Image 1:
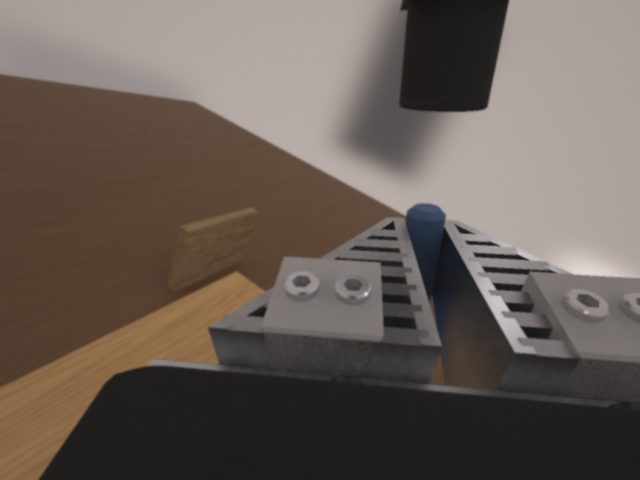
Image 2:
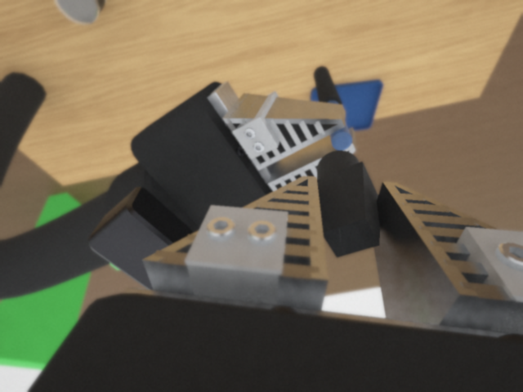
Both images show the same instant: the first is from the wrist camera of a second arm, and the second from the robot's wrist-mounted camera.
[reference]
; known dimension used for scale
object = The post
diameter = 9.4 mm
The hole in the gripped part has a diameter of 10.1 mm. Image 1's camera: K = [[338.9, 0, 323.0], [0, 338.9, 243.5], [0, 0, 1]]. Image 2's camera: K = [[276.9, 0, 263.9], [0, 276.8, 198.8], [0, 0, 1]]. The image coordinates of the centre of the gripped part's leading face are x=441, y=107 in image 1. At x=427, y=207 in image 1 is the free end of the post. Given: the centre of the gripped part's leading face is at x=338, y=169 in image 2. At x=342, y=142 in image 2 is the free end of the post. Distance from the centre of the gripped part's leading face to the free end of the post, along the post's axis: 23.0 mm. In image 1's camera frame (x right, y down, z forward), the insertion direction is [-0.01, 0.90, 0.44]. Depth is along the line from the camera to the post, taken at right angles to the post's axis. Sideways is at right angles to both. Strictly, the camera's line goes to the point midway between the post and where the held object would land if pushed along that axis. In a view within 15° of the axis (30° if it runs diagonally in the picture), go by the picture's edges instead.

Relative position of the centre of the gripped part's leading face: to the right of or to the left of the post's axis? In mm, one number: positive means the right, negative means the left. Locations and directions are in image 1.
-0.2
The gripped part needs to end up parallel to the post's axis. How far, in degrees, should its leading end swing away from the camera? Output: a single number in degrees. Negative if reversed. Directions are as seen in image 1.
-1.6
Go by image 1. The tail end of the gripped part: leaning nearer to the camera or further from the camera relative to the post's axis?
Nearer
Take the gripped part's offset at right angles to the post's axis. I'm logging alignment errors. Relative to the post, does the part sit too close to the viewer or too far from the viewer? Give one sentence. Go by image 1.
It sits too close to the viewer.
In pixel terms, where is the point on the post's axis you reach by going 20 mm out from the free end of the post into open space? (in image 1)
x=440, y=120
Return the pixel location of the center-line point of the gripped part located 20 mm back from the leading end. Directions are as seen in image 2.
x=343, y=197
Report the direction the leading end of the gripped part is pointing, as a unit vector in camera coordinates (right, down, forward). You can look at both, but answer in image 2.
[0.13, -0.58, 0.80]
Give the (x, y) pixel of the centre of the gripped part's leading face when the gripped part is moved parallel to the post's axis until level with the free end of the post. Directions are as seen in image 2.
x=332, y=145
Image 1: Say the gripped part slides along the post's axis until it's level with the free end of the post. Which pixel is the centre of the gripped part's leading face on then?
x=425, y=213
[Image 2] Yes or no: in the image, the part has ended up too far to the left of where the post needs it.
Yes
